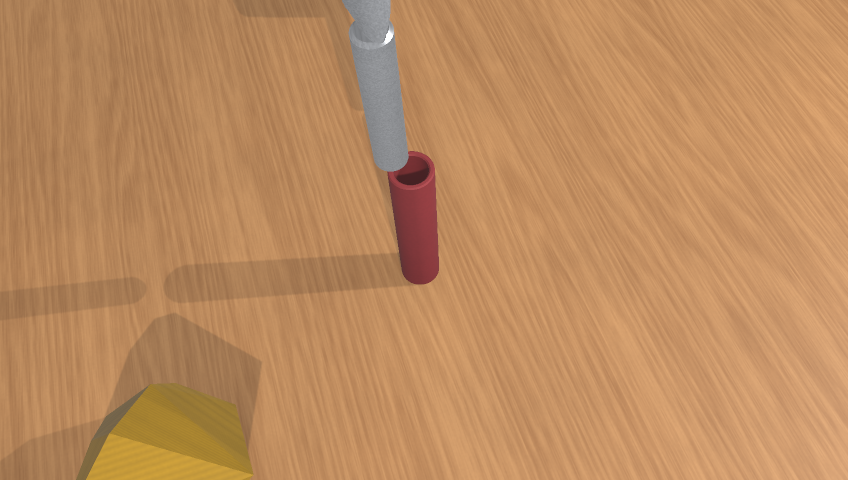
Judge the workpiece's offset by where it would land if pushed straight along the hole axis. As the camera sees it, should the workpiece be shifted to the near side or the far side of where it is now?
the far side
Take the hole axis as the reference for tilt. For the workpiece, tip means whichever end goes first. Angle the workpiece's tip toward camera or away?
toward
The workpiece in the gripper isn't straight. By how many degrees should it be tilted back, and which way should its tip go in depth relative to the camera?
5°, tip toward the camera
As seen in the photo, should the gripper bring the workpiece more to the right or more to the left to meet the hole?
It should bring it more to the right.
